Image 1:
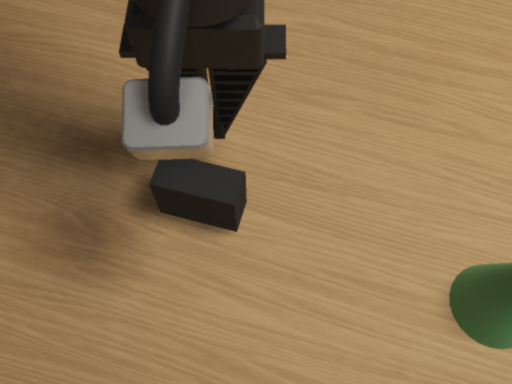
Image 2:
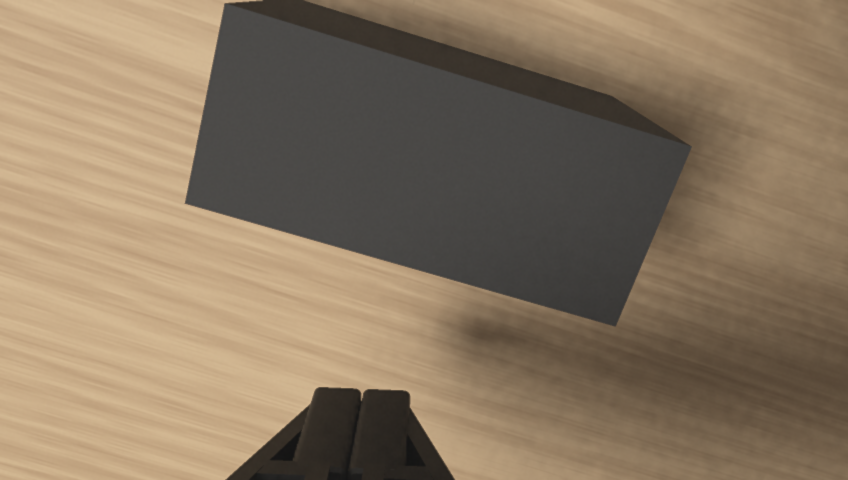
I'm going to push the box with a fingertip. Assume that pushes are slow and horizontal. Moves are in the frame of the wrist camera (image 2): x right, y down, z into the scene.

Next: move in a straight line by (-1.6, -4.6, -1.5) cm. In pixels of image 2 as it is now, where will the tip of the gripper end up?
(239, 131)

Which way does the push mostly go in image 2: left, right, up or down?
up

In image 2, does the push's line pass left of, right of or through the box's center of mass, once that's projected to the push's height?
Left of it

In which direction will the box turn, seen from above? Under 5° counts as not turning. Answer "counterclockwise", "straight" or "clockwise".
clockwise
